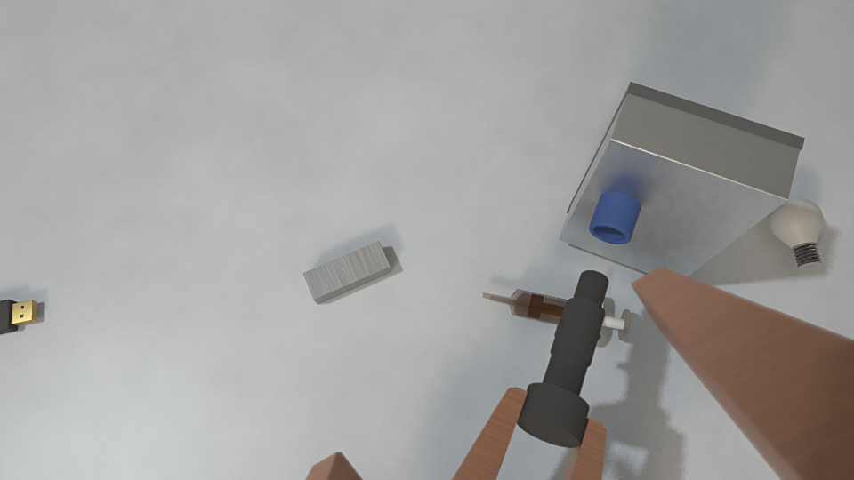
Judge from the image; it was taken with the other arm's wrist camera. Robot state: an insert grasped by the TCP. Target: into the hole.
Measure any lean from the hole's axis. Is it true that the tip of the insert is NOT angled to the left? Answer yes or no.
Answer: no

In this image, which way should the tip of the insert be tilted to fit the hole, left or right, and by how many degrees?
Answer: Right, 1.6 degrees

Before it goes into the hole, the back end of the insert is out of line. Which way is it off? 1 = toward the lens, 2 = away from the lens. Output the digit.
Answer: 1

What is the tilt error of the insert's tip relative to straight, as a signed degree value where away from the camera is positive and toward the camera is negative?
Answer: +10.6°

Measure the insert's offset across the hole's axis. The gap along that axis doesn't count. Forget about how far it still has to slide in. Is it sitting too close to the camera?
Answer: Yes

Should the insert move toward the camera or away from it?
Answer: away

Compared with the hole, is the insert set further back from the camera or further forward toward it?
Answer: Further forward
